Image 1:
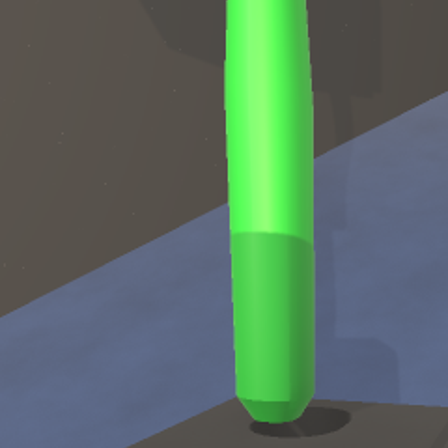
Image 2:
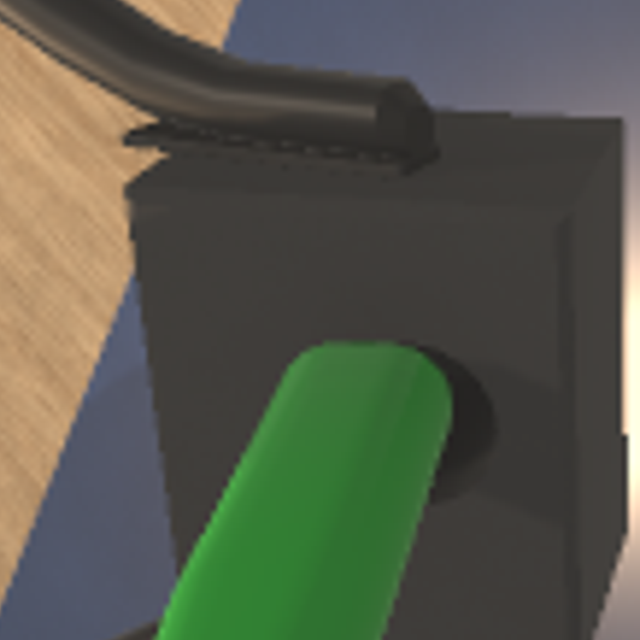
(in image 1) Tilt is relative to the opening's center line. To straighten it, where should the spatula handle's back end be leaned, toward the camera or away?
It should be leaned toward the camera.
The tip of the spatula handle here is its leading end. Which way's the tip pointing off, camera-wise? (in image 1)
Toward the camera.
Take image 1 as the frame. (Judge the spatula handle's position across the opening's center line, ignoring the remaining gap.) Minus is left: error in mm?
-4.0 mm
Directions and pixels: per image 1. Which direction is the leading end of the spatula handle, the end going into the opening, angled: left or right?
left
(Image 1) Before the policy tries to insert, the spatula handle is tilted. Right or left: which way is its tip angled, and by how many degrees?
Left, 4 degrees
